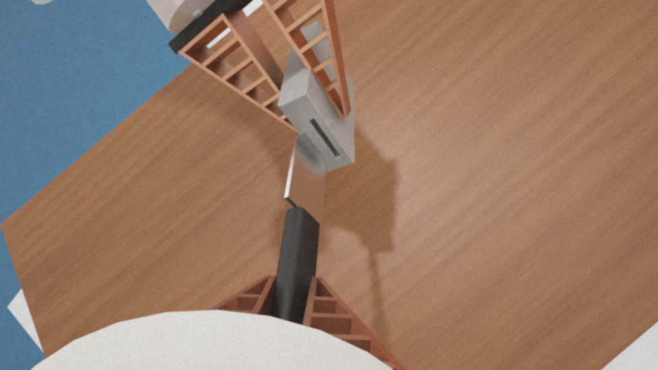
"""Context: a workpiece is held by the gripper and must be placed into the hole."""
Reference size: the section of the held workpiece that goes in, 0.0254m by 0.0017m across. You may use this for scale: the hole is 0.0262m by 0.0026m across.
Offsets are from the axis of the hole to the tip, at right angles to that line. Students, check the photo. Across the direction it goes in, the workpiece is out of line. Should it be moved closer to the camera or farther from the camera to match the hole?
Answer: Closer
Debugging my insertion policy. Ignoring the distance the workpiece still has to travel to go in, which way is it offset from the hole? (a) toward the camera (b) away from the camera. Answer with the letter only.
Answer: b
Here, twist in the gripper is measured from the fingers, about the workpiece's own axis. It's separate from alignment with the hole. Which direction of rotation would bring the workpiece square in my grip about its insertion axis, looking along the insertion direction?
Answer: Clockwise
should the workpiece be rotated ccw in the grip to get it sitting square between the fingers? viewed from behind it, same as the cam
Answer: no
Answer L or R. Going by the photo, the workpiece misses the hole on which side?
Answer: L
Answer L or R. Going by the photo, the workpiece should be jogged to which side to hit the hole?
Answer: R
